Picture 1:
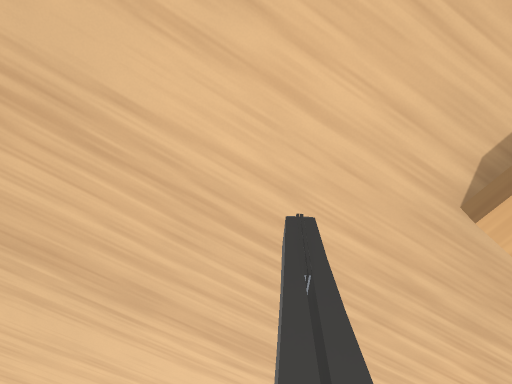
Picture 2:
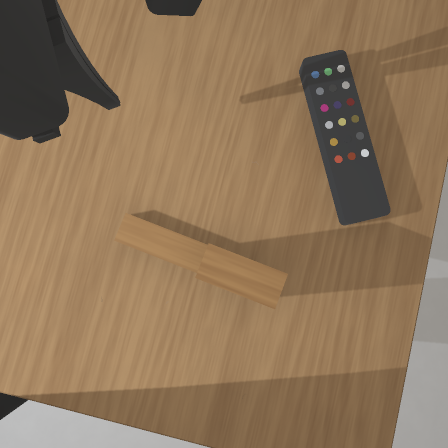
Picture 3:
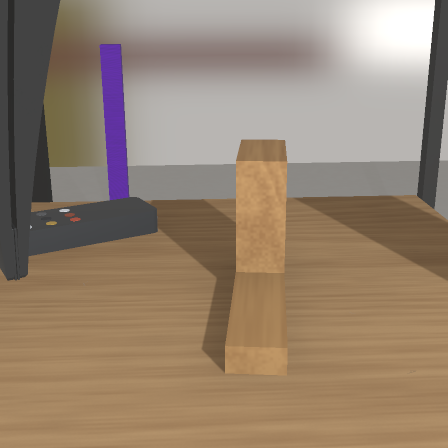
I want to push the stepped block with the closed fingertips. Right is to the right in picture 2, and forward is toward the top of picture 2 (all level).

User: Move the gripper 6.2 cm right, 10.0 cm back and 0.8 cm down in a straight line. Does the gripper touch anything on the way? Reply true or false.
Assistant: false
